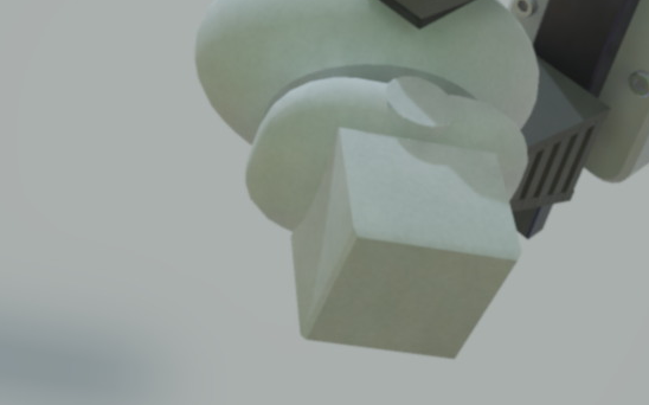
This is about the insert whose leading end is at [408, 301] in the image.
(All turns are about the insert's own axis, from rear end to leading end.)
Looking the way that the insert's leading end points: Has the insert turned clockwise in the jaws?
no
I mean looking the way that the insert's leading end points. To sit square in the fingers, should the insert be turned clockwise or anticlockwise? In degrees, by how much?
8° clockwise
